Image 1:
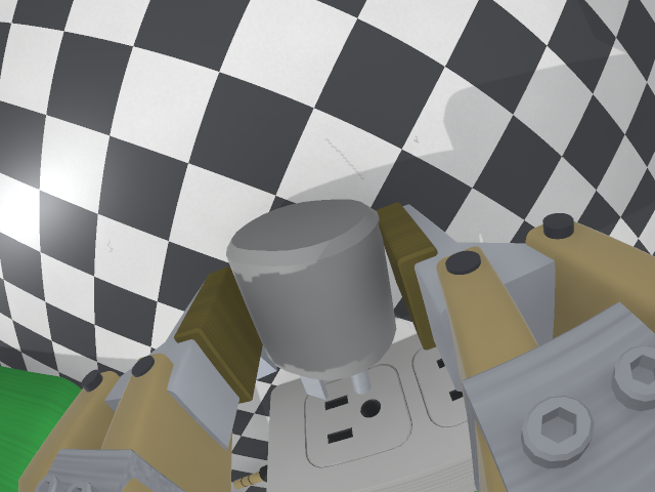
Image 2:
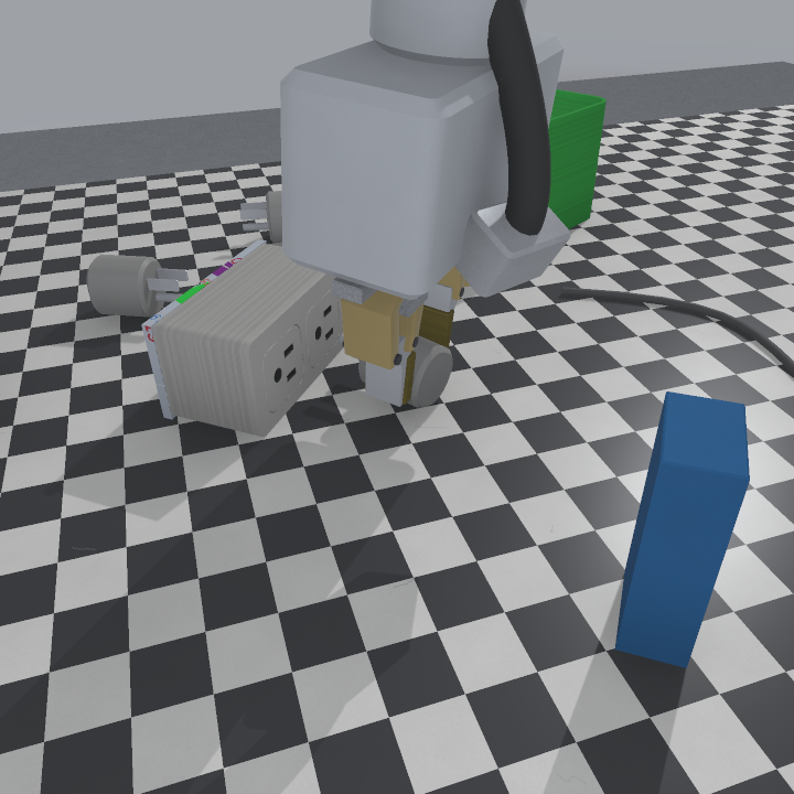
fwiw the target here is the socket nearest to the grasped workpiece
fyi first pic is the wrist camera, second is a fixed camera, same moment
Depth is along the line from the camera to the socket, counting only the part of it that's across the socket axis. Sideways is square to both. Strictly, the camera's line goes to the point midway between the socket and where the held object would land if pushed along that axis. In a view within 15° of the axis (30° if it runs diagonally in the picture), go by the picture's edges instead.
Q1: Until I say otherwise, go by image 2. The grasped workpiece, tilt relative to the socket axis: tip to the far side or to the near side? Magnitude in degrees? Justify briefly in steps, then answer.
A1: Tip at (347, 339)
30 mm back along its center line: (399, 362)
If it were straight, that would be at (406, 350)
The difference has a component of 2.9 px to the near side
At about 0.68 px/mm, that's 2.9 / 0.68 = 4.3 mm
Its rear end leans asin(4.3 / 30) = 8° that way, so its tip points to the far side
So: far side, 8 degrees

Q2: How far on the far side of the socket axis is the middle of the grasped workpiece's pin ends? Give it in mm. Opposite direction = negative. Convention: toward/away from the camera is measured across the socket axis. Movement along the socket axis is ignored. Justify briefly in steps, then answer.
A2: Image 2: tip at (347, 339), socket at (323, 327)
Image 1: tip at (344, 384), socket at (353, 414)
Let g be the gap along the axis, d the offset away from image 2's camera, and s the offset downward in image 2
s ≈ 3.3 mm
In image 2 it looks 12.0 mm out along the axis: 0.91 g + 0.42 d = 12.0
In image 1 it looks 3.8 mm across the axis (right is positive): -0.5 d + 0.86 s = 3.8
Solving: g = 14.1 mm, d = -1.9 mm
So: -1.9

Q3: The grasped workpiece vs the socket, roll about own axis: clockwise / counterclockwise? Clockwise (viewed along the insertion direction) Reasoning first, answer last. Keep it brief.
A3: Across its tip, its midline runs from (342, 353) to (352, 325)
Matched to the socket, that would run from (347, 351) to (348, 326)
So it's rolled about 32° clockwise
So: clockwise

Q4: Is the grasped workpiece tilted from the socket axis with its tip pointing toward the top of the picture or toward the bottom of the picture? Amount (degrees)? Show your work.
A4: Tip at (347, 339)
30 mm back along its center line: (399, 362)
If it were straight, that would be at (406, 350)
The difference has a component of 13.4 px toward the bottom of the picture
At about 2.18 px/mm, that's 13.4 / 2.18 = 6.1 mm
Its rear end leans asin(6.1 / 30) = 12° that way, so its tip points toward the top of the picture
So: up, 12 degrees
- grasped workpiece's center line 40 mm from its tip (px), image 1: (309, 262)
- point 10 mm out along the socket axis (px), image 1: (340, 399)
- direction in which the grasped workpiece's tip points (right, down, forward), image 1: [0.23, 0.88, 0.41]
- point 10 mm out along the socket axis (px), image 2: (342, 331)
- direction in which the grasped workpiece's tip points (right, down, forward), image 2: [-0.82, -0.39, 0.42]
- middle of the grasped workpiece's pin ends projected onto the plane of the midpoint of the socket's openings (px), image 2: (321, 334)
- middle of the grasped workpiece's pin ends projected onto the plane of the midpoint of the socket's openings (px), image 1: (362, 406)

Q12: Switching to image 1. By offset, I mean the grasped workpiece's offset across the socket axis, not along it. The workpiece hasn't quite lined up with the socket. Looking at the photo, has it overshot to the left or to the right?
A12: It has overshot to the right.
